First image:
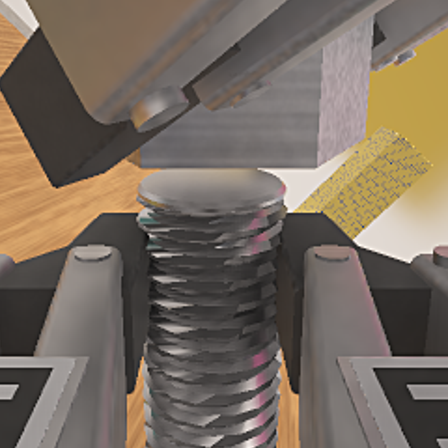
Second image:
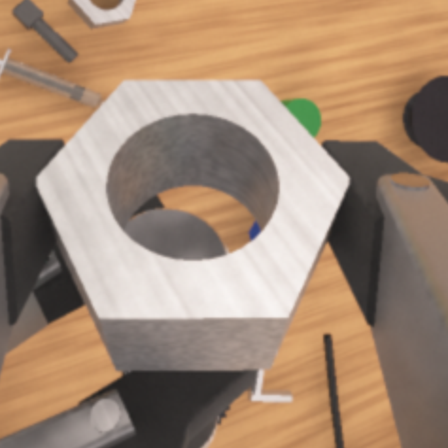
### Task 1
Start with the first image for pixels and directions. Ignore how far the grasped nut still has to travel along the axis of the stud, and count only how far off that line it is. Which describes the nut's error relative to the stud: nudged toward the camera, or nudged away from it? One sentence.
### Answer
It's nudged away from the camera.
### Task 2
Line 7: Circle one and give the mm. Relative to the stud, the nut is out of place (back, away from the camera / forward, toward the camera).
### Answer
Back, away from the camera, 4.2 mm
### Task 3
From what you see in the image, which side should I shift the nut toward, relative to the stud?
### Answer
The left
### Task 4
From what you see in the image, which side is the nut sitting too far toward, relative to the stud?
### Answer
The right
